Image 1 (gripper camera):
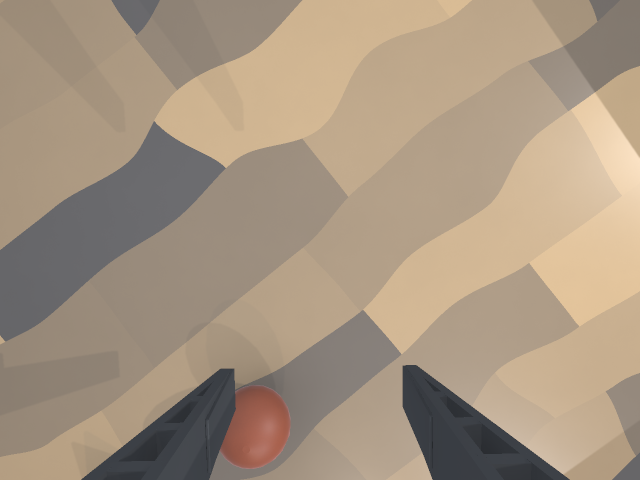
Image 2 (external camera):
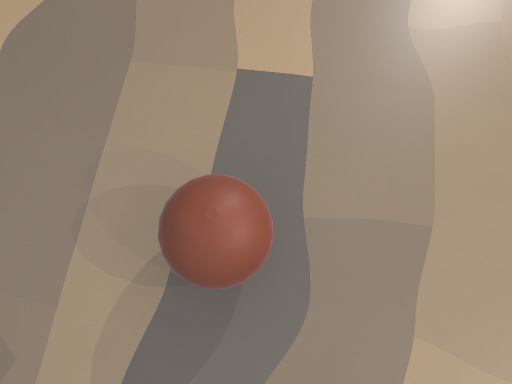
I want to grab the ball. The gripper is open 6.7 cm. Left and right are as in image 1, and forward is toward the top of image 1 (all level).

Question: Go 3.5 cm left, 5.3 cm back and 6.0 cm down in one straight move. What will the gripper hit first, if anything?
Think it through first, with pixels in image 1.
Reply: Path of the gripper's tip: (318, 387) to (257, 425)
Height above the table: 11.3 cm to 5.3 cm
Nothing is in the way.
Answer: Nothing
